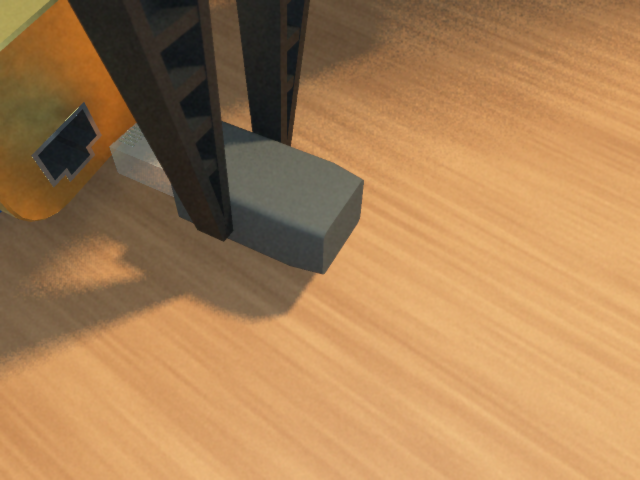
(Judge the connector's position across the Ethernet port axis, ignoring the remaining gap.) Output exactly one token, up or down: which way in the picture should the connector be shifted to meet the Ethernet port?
down
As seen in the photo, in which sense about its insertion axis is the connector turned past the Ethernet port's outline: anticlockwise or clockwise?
clockwise
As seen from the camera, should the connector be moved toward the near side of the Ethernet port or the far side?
near
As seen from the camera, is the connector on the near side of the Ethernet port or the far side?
far
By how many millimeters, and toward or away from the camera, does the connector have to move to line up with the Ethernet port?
7 mm toward the camera.
